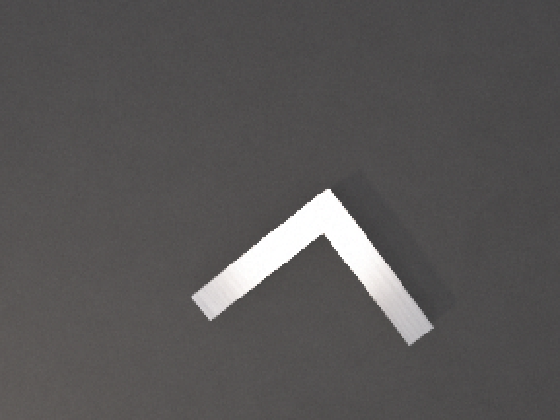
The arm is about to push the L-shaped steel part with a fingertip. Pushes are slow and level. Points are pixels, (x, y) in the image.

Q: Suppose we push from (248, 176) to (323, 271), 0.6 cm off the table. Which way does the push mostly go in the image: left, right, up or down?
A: down

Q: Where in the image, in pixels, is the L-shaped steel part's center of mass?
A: (319, 266)

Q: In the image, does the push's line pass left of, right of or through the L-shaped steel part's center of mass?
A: Through it

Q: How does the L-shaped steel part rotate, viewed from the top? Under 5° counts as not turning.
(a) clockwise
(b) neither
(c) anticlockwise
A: b
